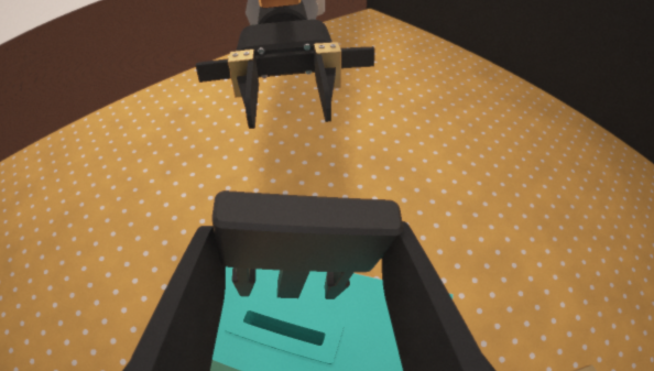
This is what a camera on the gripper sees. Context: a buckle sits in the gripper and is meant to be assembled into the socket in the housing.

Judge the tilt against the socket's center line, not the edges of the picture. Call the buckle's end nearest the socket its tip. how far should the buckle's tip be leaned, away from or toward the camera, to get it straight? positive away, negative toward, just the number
-9.5°
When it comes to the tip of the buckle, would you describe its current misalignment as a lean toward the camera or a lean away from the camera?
Away
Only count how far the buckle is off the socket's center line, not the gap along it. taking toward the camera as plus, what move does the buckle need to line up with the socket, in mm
-1.9 mm
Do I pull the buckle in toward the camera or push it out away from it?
Push it out away from the camera, 1.9 mm.
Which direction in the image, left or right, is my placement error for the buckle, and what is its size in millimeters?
Right, 3.4 mm
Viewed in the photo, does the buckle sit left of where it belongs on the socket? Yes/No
No
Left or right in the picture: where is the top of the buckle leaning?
Right
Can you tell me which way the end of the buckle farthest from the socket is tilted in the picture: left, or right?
Right
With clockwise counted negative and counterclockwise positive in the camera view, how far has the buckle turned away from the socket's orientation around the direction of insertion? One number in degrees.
+18.8°
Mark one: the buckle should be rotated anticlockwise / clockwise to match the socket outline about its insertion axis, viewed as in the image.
clockwise
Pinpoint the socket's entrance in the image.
(283, 328)
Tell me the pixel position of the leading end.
(287, 290)
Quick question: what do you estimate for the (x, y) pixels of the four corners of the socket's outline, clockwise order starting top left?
(247, 309), (326, 333), (321, 346), (242, 322)
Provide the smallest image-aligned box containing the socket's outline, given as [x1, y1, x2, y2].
[242, 309, 326, 346]
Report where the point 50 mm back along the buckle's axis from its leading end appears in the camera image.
(309, 216)
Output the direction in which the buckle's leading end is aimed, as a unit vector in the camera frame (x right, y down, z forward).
[-0.12, 0.61, 0.78]
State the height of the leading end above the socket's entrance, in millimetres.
40.1 mm
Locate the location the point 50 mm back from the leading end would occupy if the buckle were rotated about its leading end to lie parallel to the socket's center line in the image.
(276, 186)
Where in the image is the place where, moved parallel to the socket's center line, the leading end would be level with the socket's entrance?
(292, 331)
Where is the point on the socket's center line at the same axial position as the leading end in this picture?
(276, 286)
